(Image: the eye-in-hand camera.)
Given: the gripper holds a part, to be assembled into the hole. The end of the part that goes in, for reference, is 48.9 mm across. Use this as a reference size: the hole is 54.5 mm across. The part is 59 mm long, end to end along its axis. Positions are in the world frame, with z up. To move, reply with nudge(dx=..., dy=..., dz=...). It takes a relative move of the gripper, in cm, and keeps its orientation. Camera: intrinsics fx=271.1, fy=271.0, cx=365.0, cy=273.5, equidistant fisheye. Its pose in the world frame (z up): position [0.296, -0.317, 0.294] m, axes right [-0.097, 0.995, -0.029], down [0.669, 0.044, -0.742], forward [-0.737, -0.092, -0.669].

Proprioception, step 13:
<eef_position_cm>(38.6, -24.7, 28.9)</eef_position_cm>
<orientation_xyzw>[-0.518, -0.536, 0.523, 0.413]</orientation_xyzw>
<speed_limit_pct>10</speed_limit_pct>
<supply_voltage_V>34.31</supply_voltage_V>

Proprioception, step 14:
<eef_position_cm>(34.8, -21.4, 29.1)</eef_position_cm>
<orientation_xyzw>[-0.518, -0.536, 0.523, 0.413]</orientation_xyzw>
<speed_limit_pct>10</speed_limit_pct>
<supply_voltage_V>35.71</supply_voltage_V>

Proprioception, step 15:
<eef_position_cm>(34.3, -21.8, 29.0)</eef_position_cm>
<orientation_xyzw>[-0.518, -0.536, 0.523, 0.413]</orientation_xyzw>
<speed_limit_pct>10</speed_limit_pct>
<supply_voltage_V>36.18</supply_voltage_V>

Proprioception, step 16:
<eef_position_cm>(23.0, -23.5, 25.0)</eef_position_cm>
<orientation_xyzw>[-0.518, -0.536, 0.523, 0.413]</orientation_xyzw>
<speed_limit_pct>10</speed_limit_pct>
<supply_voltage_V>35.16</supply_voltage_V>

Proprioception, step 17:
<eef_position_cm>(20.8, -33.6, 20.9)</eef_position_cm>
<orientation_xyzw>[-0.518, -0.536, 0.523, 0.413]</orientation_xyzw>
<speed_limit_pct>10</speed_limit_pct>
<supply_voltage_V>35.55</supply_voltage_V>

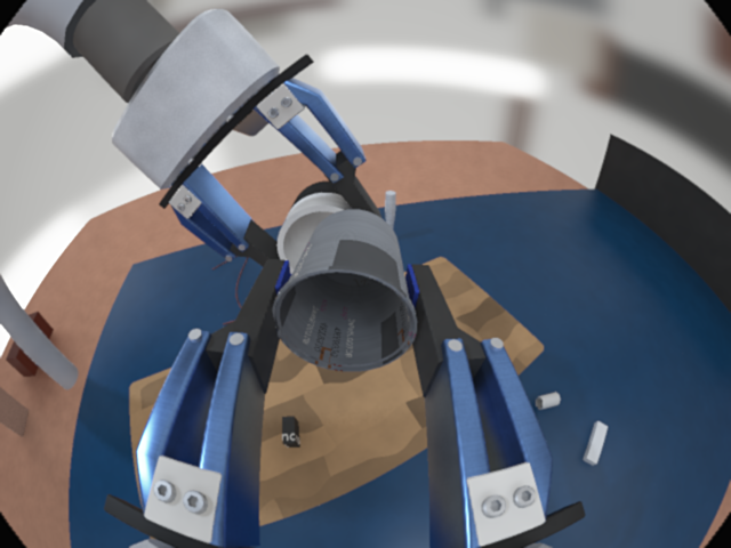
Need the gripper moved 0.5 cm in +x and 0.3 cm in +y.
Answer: nudge(dx=0.5, dy=0.3, dz=0.0)
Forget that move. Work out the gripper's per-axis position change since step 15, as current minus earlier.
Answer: (-13.5, -11.8, -8.1)
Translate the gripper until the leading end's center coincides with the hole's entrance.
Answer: nudge(dx=-2.2, dy=-2.4, dz=-1.6)
